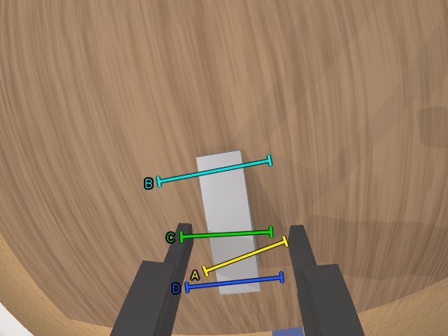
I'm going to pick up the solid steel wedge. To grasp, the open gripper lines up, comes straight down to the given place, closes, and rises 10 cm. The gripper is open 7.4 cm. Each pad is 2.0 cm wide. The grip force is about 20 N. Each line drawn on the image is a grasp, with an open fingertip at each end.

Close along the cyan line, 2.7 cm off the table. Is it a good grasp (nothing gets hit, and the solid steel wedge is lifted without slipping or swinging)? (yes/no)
no
